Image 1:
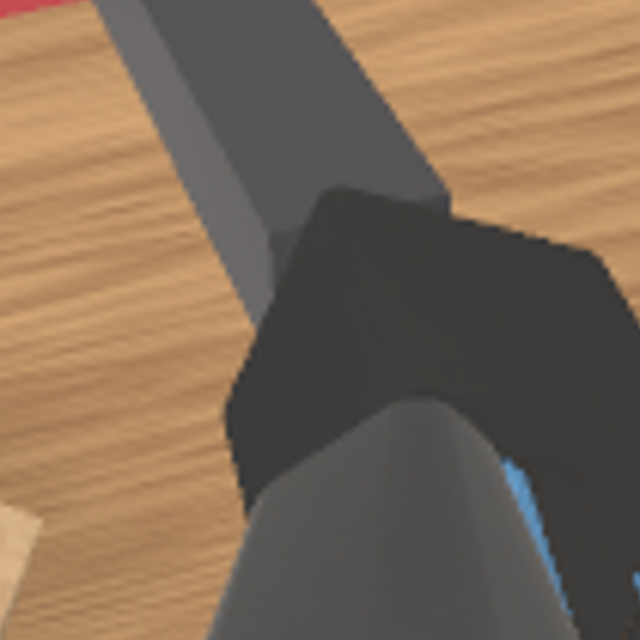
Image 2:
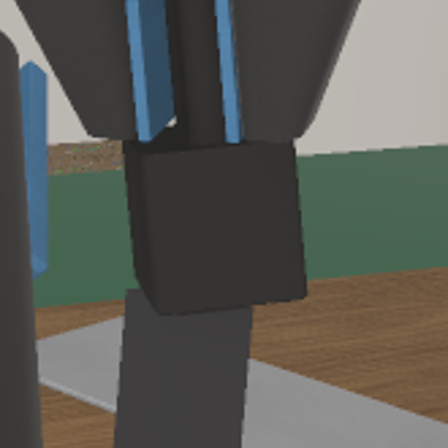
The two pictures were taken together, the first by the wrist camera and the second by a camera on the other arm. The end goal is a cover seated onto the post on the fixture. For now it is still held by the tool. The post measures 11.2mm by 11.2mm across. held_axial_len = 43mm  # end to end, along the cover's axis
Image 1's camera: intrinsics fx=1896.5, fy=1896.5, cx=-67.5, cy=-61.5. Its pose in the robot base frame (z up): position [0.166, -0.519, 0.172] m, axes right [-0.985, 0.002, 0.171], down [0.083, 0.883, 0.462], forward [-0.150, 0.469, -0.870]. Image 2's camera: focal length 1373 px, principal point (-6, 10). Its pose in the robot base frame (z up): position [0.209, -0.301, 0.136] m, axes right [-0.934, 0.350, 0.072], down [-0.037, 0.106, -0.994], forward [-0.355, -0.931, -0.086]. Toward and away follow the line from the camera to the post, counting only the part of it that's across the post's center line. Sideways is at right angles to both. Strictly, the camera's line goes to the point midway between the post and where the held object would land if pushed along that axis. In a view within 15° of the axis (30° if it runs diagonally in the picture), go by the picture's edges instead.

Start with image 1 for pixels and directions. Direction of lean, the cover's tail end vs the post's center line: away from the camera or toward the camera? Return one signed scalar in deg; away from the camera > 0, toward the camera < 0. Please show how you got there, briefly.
If it were straight, the cover would be seen about 46° from end-on
It's seen about 38° from end-on
Its tail end leans 46 - 38 = 8° toward the camera, so its leading end points away from the camera
Final answer: -8

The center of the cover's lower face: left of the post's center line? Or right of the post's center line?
right

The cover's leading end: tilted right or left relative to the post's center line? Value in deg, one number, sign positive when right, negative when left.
6

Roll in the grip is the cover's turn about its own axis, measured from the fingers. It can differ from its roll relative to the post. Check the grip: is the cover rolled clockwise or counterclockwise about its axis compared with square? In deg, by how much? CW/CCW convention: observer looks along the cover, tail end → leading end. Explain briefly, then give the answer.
Across its leading end, its midline runs from (267, 303) to (545, 374)
Square in the fingers, that would run from (309, 250) to (502, 423)
So it's rolled about 27° counterclockwise
Final answer: counterclockwise, 27 degrees

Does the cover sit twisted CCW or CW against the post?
It sits twisted 26° CW.

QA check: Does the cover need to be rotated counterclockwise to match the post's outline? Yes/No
Yes

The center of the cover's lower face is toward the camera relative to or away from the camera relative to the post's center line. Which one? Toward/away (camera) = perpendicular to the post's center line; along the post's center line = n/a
away
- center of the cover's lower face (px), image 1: (408, 339)
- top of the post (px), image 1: (363, 287)
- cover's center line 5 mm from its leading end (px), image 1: (429, 391)
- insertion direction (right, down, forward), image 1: [-0.17, -0.46, 0.87]
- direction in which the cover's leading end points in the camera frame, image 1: [-0.01, -0.41, 0.91]
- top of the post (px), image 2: (189, 298)
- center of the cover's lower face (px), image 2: (217, 287)
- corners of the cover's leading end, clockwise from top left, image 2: (133, 276), (271, 260), (310, 299), (156, 317)
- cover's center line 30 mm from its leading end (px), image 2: (195, 46)
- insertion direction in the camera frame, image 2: [-0.07, 0.99, 0.09]
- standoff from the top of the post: 2.1 mm
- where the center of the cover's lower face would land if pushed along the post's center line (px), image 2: (216, 304)
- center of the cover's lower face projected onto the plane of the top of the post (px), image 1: (394, 316)

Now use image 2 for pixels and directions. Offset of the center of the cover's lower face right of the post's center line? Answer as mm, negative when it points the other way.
3.3

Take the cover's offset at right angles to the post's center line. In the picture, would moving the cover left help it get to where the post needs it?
Yes
